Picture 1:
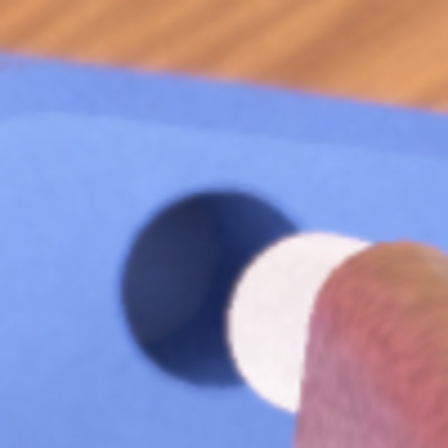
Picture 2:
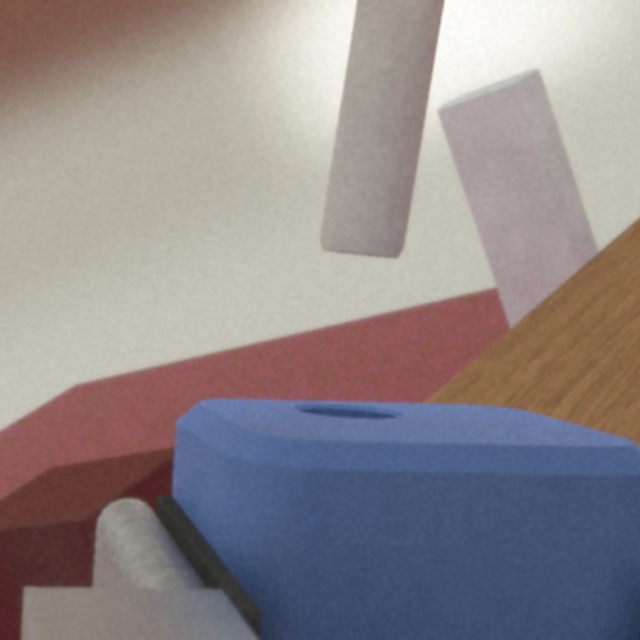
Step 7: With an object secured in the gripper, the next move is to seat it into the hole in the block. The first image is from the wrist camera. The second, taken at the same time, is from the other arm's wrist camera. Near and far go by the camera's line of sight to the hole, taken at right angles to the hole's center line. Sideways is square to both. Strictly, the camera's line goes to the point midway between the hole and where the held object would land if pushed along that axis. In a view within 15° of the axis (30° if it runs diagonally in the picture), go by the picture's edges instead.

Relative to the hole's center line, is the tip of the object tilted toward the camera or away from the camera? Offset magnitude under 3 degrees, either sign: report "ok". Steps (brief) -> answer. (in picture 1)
If it were straight, the object would be seen about 17° from end-on
It's seen about 22° from end-on
Its rear end leans 22 - 17 = 5° away from the camera, so its tip points toward the camera
Answer: toward
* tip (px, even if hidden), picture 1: (309, 321)
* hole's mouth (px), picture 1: (221, 290)
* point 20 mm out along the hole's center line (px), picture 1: (334, 332)
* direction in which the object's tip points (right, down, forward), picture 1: [-0.14, -0.05, 0.99]
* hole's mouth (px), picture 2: (347, 411)
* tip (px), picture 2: (359, 254)
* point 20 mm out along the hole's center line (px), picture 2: (363, 215)
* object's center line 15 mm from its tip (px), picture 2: (383, 103)
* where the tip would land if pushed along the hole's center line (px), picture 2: (346, 410)
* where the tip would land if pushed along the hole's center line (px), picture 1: (221, 288)
